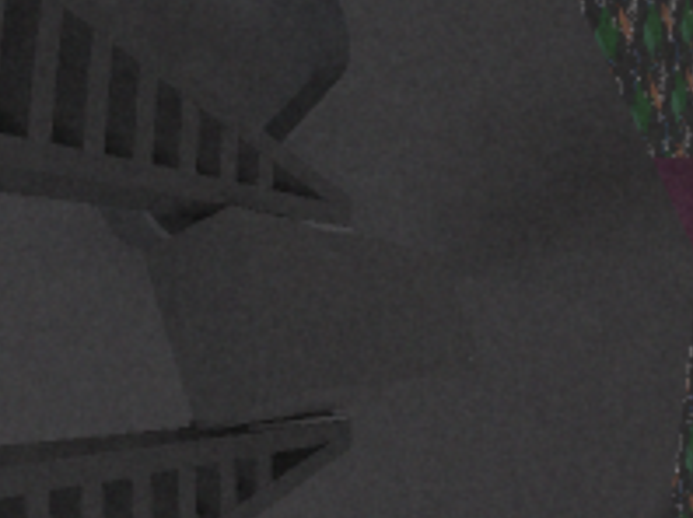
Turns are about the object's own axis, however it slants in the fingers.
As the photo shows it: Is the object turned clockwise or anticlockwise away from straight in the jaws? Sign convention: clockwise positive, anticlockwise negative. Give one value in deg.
-21

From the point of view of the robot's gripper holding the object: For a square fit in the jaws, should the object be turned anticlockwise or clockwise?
Clockwise
